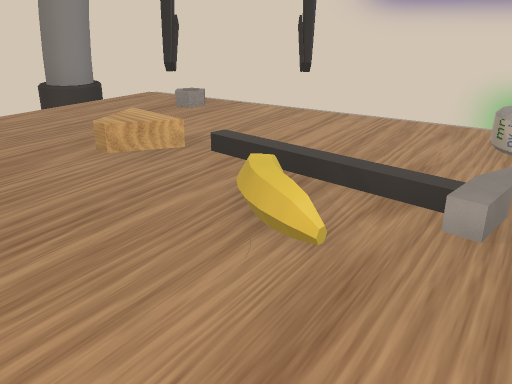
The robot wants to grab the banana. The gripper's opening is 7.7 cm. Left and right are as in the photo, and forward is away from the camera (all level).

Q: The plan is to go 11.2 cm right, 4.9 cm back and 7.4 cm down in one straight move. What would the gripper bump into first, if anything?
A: The hammer
